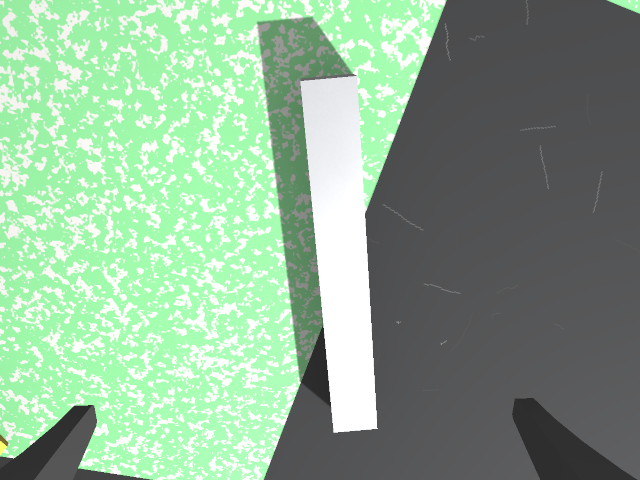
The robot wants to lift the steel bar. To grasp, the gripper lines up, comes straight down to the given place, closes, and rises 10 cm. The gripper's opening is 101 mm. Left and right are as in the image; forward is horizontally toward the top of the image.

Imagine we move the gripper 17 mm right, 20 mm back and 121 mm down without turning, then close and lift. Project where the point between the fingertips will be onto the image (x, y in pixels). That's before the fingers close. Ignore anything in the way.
[341, 277]

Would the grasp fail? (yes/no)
no

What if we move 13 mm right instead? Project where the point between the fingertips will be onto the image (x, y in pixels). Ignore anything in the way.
[358, 408]

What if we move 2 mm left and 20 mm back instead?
[298, 474]

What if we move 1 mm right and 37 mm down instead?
[310, 330]

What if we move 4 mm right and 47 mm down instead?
[317, 315]

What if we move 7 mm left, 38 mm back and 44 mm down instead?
[286, 416]

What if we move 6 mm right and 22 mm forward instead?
[332, 330]

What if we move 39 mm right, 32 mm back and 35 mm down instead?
[424, 415]

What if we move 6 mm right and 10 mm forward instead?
[330, 374]
